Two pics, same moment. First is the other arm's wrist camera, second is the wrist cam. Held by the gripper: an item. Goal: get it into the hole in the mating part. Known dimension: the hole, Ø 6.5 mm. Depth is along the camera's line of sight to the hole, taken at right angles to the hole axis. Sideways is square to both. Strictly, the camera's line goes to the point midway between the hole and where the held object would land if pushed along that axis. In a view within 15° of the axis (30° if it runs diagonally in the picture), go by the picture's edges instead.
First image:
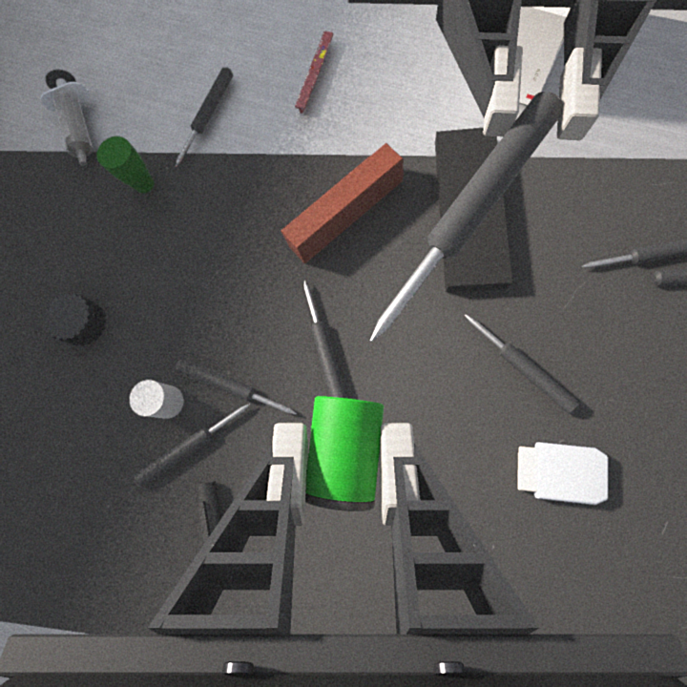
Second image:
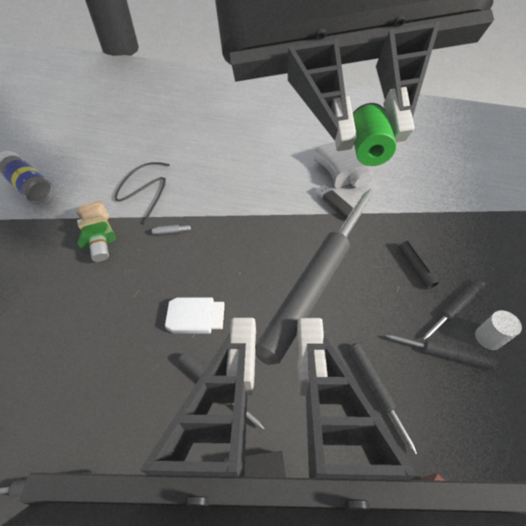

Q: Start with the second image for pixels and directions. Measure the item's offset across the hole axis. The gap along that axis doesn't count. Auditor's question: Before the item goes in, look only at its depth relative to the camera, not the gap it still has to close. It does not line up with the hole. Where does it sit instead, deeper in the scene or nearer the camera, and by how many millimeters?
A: Deeper in the scene, 5.0 mm
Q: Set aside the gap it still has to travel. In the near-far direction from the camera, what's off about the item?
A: It's too far from the camera.
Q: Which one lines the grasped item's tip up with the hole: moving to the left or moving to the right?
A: Right
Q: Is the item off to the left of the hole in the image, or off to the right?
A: It's off to the left.
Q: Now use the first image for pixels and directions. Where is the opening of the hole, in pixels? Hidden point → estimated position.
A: (349, 400)
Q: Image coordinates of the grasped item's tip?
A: (371, 340)
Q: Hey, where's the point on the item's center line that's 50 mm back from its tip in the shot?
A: (480, 195)
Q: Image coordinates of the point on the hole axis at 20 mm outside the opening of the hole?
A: (358, 319)
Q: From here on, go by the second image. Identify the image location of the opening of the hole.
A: (376, 151)
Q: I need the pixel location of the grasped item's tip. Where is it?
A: (371, 189)
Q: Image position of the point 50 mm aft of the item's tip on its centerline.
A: (316, 276)
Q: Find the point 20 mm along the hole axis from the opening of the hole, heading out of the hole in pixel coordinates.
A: (384, 182)
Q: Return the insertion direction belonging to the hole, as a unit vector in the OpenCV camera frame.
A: [0.02, -0.80, 0.60]
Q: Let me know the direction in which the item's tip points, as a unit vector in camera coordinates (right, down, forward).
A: [0.52, -0.70, 0.48]
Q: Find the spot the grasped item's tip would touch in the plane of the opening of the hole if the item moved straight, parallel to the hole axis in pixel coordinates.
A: (365, 164)
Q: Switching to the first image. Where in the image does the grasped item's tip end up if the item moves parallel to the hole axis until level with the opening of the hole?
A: (364, 403)
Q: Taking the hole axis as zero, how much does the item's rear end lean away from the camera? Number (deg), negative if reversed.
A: 0
